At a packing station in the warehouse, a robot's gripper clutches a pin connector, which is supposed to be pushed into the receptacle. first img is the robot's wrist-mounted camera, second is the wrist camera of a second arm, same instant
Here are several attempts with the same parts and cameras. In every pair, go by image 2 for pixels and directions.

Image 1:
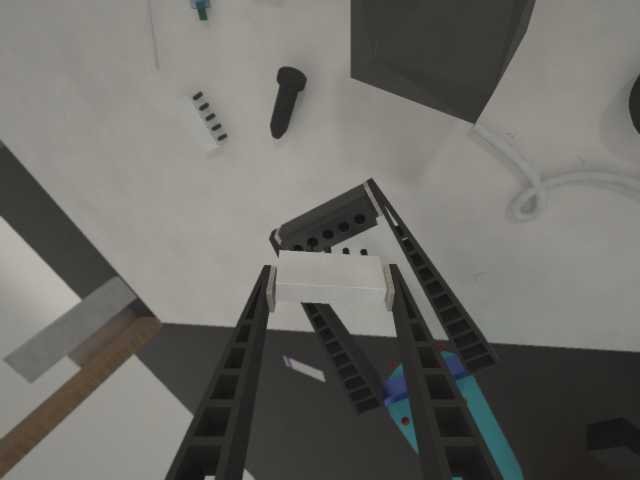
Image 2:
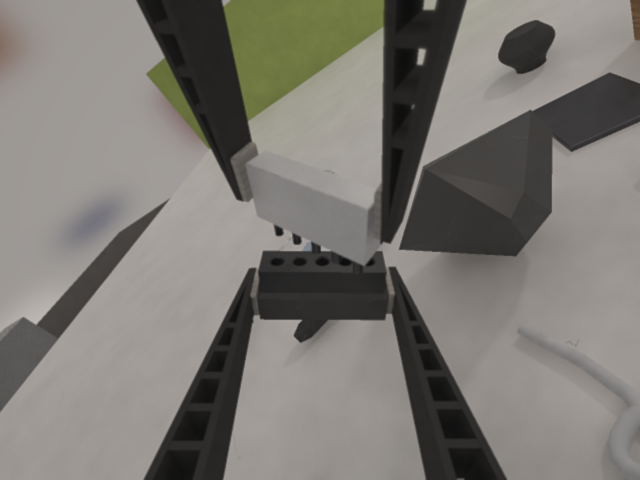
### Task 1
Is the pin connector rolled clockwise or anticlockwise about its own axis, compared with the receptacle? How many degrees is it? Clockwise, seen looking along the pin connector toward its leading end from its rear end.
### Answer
34 degrees clockwise
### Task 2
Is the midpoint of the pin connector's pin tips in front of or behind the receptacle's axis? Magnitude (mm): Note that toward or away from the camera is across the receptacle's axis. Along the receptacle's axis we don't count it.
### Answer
3 mm in front
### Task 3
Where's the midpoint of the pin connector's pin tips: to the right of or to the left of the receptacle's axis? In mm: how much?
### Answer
2 mm left
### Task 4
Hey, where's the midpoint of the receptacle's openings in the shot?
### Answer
[322, 261]
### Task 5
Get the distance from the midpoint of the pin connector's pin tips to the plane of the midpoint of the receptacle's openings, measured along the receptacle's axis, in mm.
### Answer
7

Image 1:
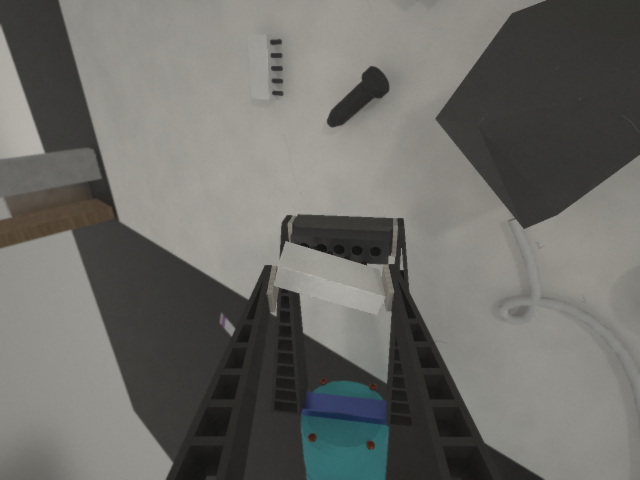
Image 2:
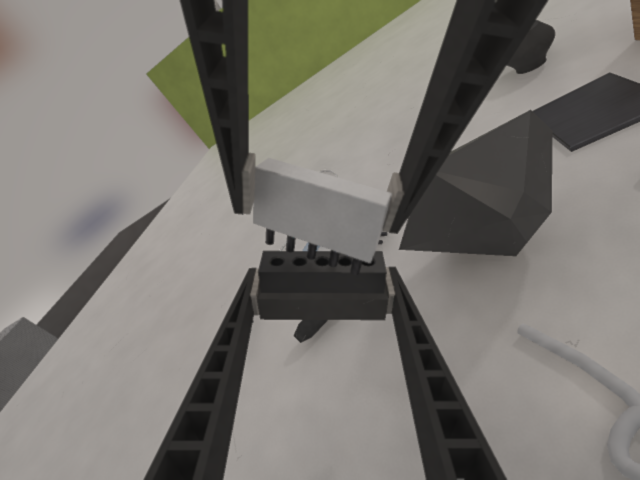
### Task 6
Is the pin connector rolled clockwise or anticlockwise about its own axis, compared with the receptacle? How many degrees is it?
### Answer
20 degrees clockwise
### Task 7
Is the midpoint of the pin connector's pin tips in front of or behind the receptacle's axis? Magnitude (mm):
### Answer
1 mm in front
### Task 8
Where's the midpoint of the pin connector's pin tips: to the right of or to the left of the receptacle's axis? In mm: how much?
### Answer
4 mm left
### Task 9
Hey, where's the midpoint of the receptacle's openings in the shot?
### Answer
[322, 261]
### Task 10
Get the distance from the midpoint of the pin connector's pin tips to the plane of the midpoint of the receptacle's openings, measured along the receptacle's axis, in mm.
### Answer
3

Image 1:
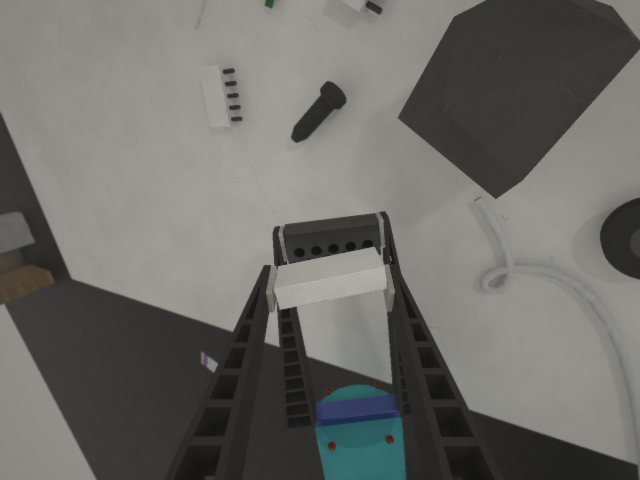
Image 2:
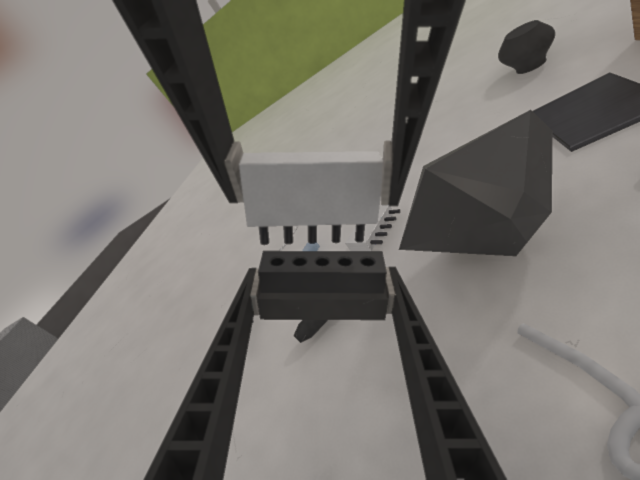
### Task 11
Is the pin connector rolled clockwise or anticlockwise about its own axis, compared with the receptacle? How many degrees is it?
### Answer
5 degrees anticlockwise
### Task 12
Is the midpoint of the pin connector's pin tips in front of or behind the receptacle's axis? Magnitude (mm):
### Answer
0 mm
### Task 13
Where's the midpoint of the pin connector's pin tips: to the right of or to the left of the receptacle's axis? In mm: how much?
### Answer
3 mm left
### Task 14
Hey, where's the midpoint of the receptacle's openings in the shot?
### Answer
[322, 261]
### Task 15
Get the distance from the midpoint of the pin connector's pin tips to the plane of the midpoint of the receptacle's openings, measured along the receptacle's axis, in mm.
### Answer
9

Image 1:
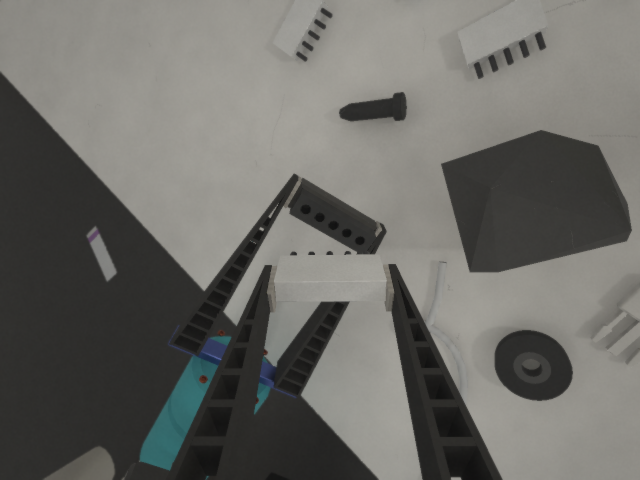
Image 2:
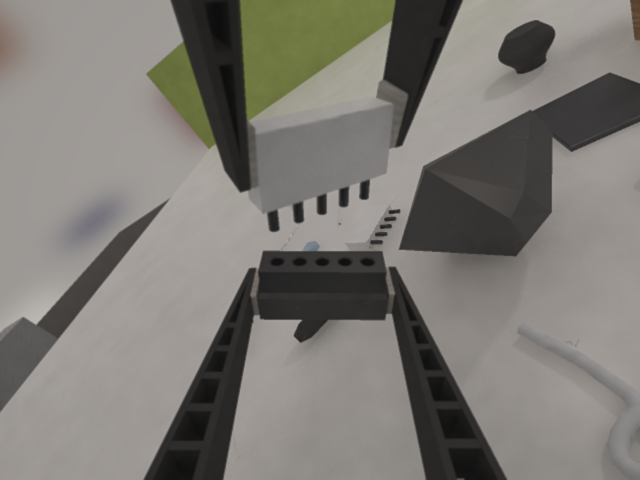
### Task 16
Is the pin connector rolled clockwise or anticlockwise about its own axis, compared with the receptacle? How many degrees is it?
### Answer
33 degrees anticlockwise
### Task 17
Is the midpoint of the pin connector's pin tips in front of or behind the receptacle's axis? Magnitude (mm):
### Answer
5 mm in front
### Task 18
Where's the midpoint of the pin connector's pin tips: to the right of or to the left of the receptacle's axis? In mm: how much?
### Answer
0 mm
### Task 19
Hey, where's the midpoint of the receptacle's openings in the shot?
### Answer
[322, 261]
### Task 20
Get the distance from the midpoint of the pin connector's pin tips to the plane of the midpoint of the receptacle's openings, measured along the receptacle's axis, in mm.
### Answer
23

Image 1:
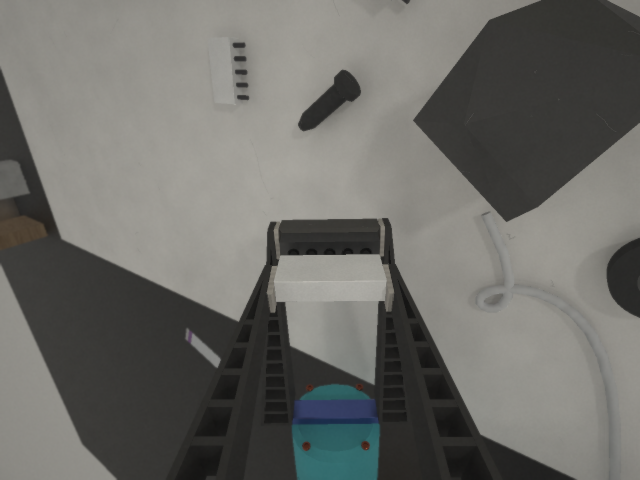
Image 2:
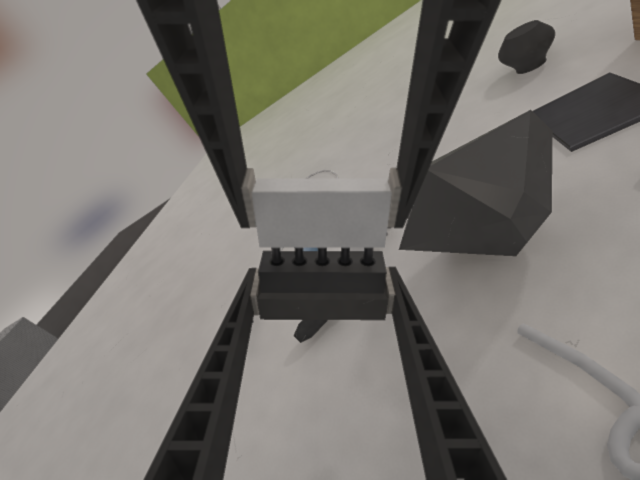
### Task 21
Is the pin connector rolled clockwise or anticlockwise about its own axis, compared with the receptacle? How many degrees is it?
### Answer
0 degrees
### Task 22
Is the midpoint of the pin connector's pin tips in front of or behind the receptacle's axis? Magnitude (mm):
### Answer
0 mm
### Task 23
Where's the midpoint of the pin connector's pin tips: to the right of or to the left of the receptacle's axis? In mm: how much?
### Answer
0 mm
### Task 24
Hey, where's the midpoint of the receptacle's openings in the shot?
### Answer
[322, 261]
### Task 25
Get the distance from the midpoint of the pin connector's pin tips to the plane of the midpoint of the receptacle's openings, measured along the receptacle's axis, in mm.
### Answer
0
